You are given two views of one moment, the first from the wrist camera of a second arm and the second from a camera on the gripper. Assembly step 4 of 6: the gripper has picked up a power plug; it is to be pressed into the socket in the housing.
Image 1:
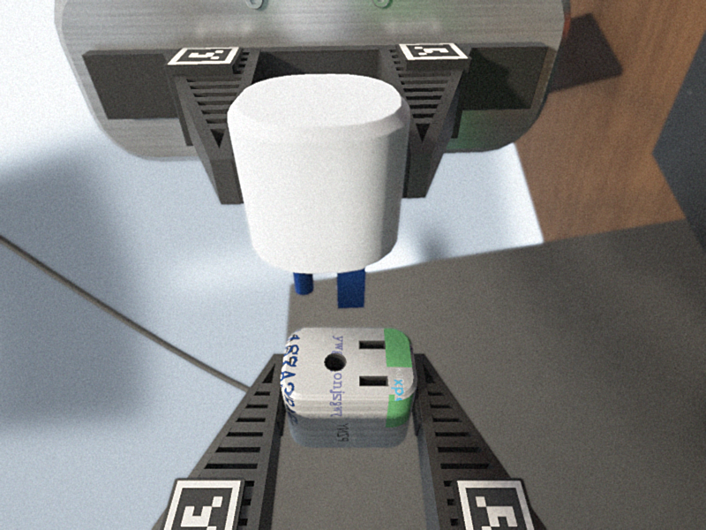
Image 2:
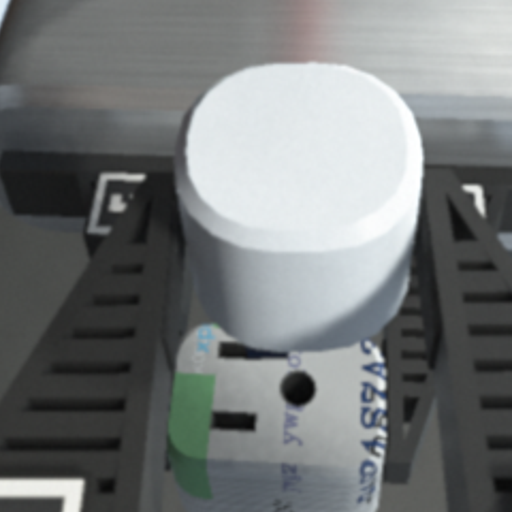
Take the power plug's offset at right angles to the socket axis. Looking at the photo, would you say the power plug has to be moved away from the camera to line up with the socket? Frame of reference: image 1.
No

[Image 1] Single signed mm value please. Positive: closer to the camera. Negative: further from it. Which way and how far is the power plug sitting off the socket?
-1.1

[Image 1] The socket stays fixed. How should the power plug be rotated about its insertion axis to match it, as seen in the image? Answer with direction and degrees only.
clockwise 4 degrees

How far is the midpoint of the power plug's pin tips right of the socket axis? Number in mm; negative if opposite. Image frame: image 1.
-6.9

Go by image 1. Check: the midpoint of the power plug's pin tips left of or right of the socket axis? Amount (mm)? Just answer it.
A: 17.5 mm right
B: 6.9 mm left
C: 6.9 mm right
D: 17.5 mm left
B

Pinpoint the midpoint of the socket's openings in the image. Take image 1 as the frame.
[355, 362]

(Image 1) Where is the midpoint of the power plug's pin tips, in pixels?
[328, 289]

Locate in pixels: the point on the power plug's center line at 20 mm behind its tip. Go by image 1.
[325, 221]

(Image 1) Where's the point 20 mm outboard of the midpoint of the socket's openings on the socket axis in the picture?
[356, 316]

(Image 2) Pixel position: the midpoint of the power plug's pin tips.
[301, 316]

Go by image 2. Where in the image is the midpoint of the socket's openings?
[265, 386]

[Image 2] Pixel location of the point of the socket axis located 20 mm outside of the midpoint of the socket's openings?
[260, 334]

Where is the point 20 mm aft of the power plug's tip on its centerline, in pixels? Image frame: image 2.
[299, 249]

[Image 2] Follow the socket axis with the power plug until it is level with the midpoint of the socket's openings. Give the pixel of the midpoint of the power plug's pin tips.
[303, 393]

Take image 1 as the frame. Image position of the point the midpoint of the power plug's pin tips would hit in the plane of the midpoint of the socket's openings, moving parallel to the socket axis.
[331, 359]

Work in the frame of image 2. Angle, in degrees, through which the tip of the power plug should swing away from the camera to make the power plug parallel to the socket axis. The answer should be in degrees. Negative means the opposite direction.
0

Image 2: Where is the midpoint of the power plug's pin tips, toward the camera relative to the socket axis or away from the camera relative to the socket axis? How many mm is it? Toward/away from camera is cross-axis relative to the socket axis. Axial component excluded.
Toward, 1.7 mm

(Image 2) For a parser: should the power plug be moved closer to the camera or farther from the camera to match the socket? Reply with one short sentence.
It should be moved farther from the camera.
